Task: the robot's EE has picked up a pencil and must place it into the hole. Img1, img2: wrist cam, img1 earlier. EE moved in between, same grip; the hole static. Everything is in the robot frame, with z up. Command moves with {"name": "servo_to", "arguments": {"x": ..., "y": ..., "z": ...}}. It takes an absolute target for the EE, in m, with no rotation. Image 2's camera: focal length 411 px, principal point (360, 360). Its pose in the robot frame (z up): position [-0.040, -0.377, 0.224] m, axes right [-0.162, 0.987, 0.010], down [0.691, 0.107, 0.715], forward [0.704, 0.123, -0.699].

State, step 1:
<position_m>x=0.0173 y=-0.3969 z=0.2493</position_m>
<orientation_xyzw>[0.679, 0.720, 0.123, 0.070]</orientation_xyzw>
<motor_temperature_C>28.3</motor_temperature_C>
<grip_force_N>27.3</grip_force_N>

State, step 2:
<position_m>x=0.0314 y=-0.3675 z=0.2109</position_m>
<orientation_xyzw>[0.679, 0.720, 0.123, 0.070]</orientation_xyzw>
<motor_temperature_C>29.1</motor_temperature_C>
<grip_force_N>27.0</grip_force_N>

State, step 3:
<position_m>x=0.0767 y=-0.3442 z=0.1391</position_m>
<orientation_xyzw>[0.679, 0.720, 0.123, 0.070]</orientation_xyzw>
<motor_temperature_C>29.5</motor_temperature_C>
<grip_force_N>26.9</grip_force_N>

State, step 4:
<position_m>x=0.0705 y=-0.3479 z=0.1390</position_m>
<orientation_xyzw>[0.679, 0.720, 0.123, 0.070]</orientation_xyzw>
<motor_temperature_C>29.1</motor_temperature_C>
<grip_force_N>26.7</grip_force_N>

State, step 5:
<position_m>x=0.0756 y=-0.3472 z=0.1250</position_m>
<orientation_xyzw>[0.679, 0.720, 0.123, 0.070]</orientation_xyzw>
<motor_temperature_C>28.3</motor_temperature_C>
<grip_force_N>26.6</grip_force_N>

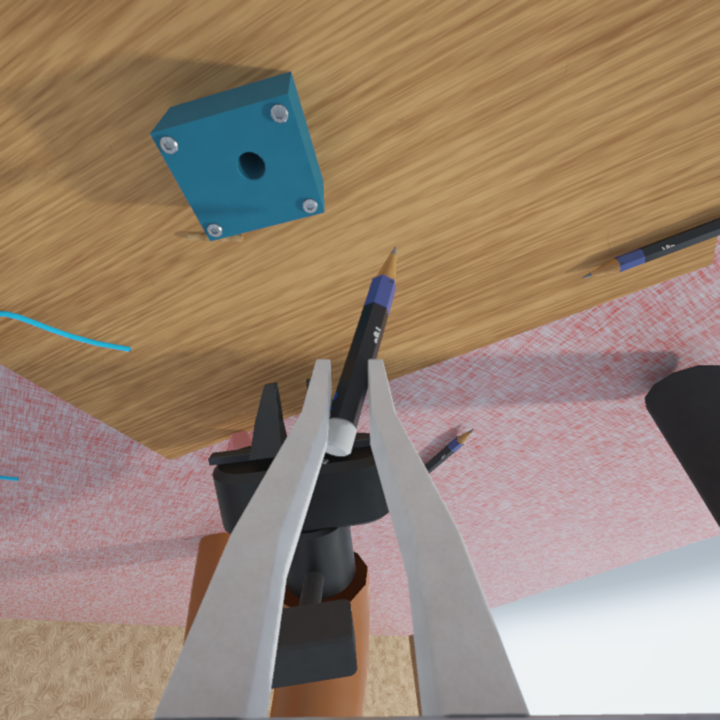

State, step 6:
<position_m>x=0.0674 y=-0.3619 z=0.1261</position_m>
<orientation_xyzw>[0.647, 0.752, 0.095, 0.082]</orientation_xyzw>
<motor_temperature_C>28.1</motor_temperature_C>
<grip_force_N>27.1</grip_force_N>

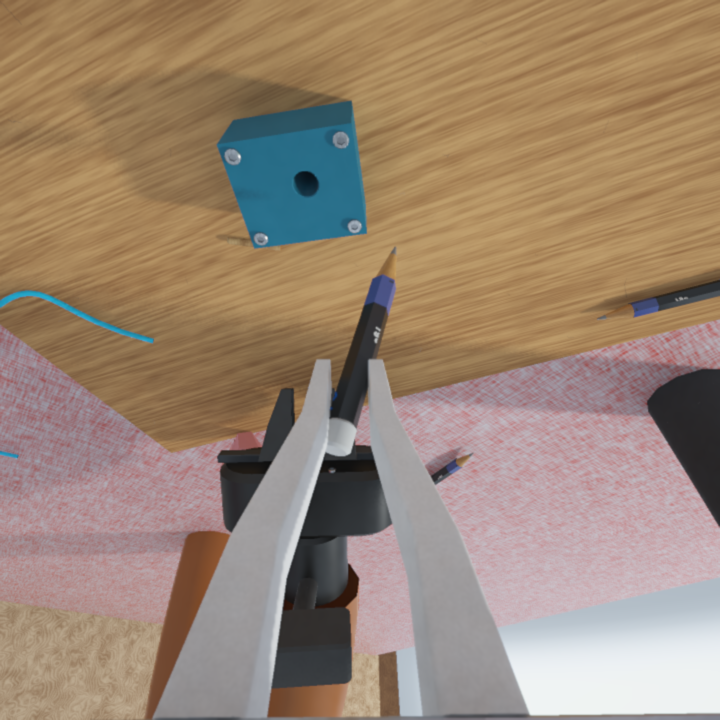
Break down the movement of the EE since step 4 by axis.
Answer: x=-0.0031 y=-0.0140 z=-0.0129

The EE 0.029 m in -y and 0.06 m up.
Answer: {"name": "servo_to", "arguments": {"x": 0.0674, "y": -0.3909, "z": 0.1861}}
